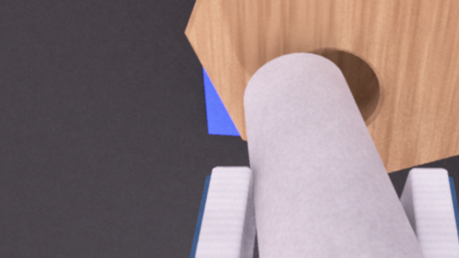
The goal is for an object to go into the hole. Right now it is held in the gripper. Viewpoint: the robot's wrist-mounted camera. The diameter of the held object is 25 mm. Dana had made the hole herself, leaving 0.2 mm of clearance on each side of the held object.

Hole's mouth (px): [332, 94]
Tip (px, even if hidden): [295, 92]
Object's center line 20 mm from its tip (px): [310, 148]
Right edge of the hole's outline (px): [379, 101]
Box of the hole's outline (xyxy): [284, 51, 380, 134]
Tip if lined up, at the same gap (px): [331, 107]
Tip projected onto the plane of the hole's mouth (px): [297, 80]
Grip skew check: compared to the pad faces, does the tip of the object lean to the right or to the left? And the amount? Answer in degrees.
14° left
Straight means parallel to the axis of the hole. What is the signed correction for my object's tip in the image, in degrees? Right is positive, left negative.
16°
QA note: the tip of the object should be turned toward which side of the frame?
Right
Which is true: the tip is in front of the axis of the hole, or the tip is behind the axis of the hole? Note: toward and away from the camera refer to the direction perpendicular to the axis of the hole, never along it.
In front
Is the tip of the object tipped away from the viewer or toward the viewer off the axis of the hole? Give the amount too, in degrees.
3° toward
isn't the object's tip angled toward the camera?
yes
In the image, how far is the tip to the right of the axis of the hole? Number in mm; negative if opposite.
-9.3
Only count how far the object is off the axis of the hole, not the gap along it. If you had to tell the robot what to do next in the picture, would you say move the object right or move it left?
I'd say move it right.
